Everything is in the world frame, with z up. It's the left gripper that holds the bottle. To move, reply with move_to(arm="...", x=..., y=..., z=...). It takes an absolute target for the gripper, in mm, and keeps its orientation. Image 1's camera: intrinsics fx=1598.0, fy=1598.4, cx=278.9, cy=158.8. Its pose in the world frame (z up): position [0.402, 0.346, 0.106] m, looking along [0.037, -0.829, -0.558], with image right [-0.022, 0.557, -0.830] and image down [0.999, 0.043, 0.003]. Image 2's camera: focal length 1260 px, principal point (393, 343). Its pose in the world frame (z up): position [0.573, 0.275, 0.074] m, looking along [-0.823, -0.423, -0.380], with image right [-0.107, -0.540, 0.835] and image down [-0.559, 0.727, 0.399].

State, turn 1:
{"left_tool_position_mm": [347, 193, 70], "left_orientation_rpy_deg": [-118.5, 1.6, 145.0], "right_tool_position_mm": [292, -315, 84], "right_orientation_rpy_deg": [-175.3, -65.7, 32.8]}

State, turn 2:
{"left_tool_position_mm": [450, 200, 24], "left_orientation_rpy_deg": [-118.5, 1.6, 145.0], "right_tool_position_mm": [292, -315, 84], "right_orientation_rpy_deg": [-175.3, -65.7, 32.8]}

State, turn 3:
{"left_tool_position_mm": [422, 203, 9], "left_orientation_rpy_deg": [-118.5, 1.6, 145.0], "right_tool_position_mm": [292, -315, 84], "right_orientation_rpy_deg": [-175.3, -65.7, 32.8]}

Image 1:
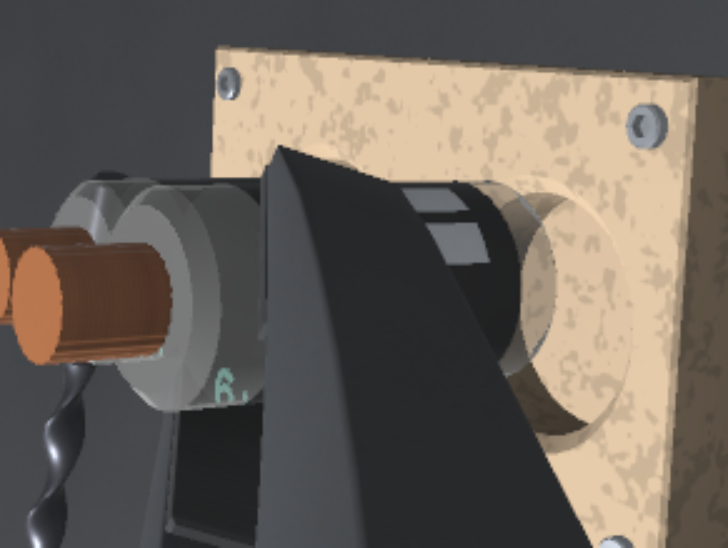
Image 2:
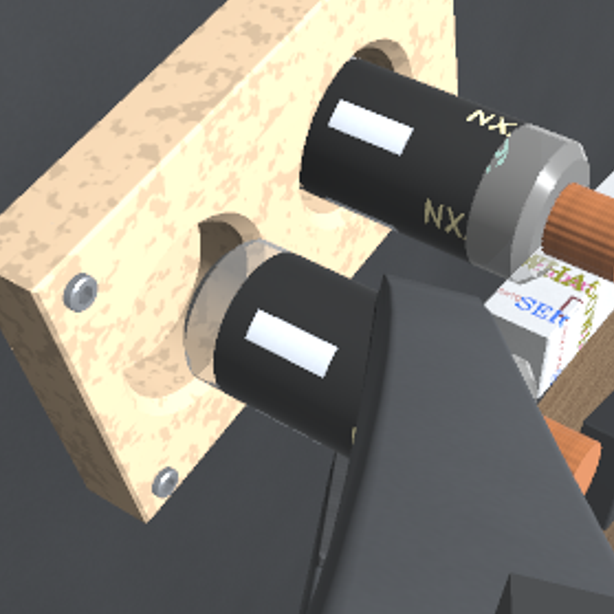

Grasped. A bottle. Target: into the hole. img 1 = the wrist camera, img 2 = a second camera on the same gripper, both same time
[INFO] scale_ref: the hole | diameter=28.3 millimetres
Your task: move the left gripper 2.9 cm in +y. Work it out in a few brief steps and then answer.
Now at [422, 203, 9]
Move by [0, 29, 0]
x: 422 + 0 = 422
y: 203 + 29 = 232
z: 9 + 0 = 9
So: move_to(arm="left", x=422, y=232, z=9)
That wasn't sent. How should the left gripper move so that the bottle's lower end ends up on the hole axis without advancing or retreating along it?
move_to(arm="left", x=426, y=208, z=9)
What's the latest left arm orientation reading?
[-118.5, 1.6, 145.0]
